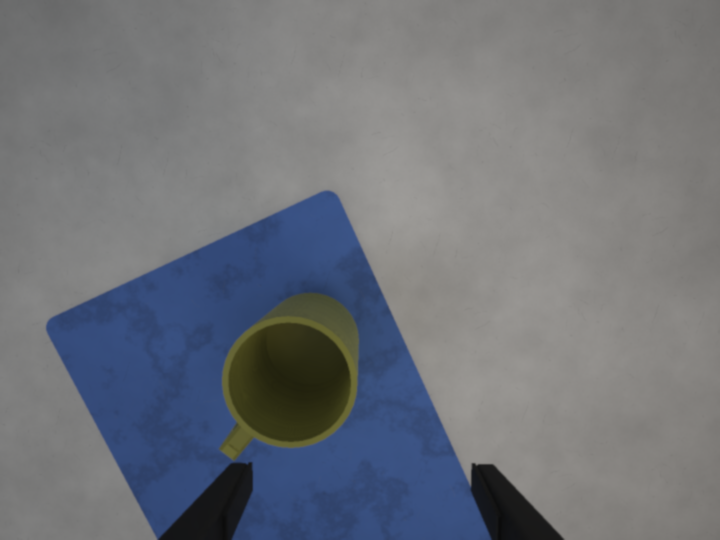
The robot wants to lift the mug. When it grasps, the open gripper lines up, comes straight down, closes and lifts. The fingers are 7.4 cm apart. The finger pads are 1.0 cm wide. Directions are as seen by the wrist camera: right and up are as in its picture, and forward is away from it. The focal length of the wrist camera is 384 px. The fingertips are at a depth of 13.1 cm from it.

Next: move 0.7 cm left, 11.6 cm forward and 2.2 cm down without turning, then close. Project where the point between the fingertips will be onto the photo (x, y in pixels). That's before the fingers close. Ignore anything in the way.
(349, 414)

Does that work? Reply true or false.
false

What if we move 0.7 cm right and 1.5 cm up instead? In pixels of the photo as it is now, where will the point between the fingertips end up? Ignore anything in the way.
(382, 430)

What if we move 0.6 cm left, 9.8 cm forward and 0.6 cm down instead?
(350, 397)

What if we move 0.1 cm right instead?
(365, 476)

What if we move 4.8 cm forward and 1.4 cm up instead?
(361, 391)

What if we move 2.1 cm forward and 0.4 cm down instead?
(361, 457)

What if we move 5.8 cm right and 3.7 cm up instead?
(531, 367)

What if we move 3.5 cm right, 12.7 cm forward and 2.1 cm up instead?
(413, 343)
